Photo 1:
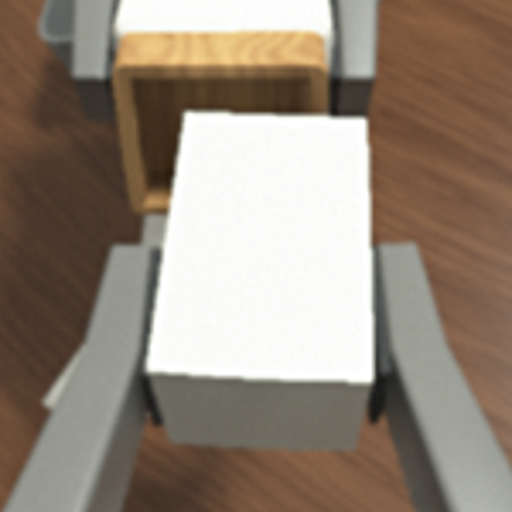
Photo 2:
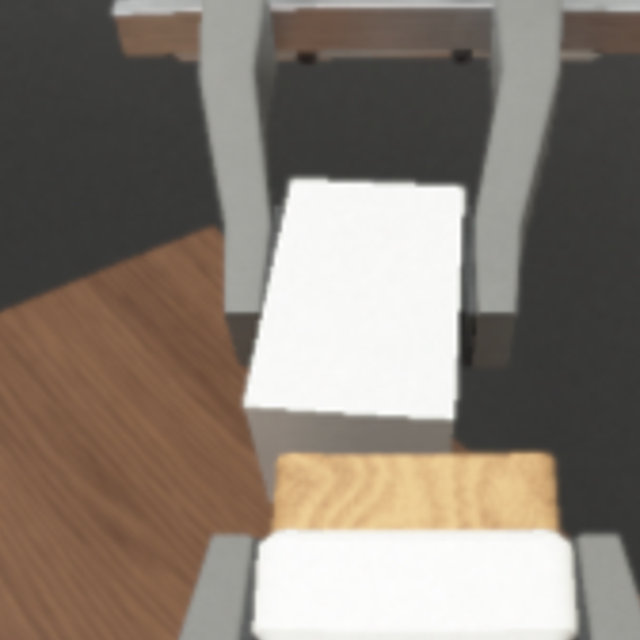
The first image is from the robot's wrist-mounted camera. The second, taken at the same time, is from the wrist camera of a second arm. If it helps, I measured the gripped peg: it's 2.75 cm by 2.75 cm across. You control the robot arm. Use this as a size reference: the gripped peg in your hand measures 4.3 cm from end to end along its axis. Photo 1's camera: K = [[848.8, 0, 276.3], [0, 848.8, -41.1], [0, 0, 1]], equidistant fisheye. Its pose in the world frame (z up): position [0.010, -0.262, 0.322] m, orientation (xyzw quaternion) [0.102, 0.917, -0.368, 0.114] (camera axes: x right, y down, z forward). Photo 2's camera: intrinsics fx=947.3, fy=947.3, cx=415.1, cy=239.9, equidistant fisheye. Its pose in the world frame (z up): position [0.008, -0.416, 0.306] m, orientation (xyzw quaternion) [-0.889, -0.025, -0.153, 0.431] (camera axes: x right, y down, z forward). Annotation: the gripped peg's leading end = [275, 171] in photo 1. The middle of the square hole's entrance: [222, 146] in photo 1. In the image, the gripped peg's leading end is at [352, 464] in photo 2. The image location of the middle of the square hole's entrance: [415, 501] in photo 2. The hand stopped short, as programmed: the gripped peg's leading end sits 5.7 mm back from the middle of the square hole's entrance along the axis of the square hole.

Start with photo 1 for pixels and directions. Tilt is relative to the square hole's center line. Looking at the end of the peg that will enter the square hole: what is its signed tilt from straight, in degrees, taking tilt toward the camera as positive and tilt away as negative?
8°
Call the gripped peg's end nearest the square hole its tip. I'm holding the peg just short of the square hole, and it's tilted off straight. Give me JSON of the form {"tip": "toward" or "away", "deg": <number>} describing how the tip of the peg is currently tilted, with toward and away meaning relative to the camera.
{"tip": "toward", "deg": 8}
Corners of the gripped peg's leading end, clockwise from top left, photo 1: [186, 113], [365, 119], [353, 220], [198, 215]
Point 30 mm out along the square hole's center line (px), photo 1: [216, 284]
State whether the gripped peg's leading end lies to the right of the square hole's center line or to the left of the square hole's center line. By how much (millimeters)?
8.9 mm right
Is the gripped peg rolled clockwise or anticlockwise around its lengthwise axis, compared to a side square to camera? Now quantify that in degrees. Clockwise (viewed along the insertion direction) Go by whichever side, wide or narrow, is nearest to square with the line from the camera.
2 deg anticlockwise
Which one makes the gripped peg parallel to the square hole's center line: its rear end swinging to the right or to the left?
Right
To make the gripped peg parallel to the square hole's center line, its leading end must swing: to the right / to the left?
Left
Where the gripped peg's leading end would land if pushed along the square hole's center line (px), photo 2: [351, 502]
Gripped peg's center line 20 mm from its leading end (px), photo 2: [365, 352]
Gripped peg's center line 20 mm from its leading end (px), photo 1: [269, 274]
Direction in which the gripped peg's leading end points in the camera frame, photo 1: [0.04, -0.61, 0.79]
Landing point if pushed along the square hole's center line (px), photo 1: [274, 148]
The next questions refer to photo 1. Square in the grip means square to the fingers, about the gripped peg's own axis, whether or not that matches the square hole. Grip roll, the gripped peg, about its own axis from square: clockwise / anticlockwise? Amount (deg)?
0 deg
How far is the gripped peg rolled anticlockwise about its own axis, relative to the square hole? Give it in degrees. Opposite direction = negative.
0
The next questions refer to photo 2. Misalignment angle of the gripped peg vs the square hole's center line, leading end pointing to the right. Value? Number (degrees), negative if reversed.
-4
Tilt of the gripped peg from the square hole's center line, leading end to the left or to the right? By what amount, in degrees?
4 deg left
